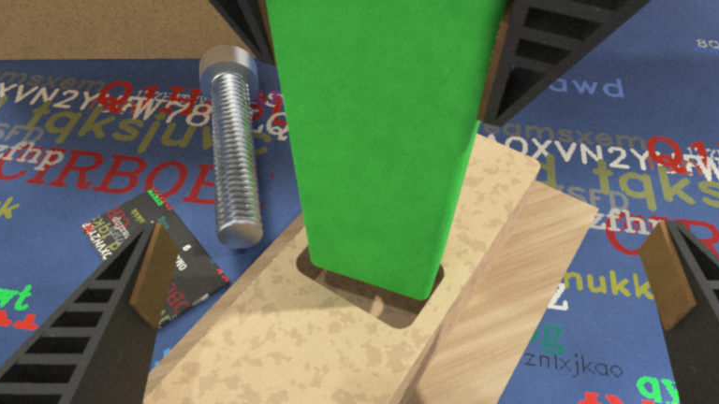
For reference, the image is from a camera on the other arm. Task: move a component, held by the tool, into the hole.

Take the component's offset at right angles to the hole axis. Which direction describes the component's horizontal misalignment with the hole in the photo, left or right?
Right

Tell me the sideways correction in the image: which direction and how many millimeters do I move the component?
Left, 2.6 mm

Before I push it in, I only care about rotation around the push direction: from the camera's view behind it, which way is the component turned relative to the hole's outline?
Counterclockwise

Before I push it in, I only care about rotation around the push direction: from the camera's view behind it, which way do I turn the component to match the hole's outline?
Clockwise

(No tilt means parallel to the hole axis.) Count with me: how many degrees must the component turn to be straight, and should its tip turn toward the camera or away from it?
3 degrees, toward the camera.

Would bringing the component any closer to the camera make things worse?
No

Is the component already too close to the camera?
No
